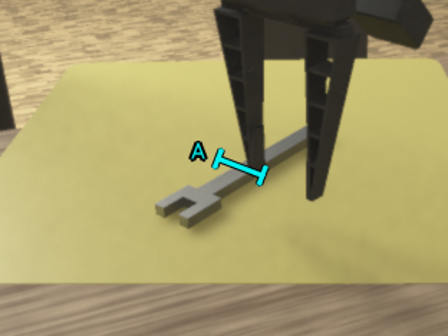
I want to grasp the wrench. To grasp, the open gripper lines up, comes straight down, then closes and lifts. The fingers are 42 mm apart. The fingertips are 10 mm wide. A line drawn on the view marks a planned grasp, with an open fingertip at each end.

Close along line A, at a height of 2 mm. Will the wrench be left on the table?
No
